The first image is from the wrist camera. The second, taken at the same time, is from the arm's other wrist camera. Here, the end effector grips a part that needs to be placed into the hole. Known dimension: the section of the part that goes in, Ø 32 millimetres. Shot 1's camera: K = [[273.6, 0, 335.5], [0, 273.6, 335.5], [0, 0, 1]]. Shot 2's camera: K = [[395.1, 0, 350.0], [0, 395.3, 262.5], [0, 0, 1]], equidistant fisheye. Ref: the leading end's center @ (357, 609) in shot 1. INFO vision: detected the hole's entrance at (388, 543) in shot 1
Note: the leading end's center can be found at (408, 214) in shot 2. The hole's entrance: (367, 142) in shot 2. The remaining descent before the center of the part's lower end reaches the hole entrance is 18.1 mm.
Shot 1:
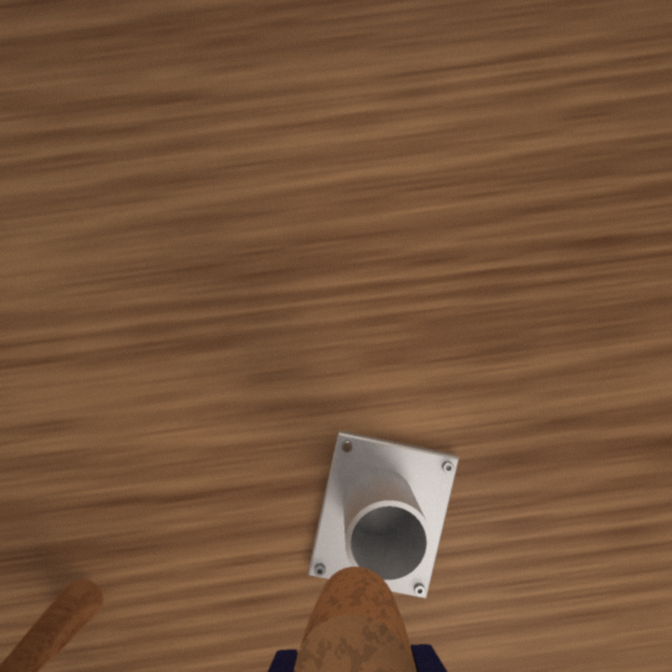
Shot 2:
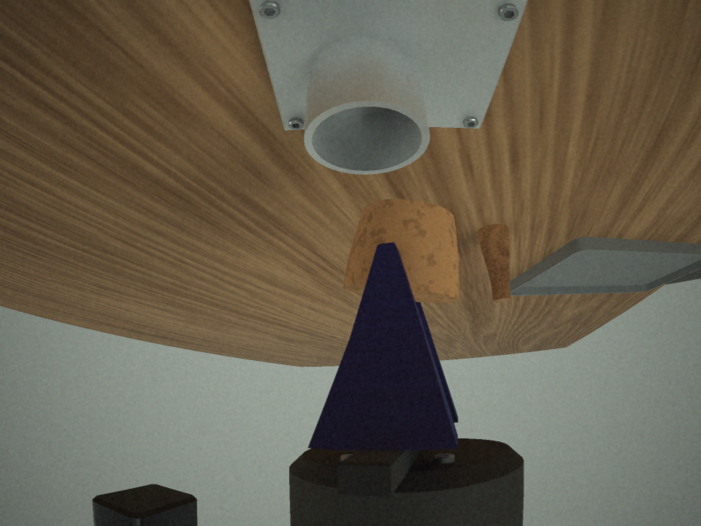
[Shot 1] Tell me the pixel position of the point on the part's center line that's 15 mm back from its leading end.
(356, 651)
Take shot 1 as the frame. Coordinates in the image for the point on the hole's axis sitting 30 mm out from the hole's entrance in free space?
(408, 619)
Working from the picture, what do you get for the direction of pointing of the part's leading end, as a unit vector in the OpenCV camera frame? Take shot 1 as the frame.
[0.10, 0.14, 0.99]
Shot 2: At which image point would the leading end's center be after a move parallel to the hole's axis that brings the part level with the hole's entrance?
(404, 164)
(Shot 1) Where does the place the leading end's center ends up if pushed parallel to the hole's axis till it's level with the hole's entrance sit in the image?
(353, 564)
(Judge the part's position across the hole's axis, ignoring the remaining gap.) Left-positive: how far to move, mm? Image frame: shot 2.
11 mm
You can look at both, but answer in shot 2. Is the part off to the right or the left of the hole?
It's off to the right.
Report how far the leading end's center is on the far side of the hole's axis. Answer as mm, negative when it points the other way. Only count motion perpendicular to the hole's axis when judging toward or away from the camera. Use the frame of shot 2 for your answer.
13
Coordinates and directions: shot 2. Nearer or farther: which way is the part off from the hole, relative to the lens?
Farther
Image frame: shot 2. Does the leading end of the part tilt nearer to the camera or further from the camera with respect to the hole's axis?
nearer
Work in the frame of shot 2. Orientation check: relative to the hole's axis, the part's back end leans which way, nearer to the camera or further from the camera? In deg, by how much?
8° further
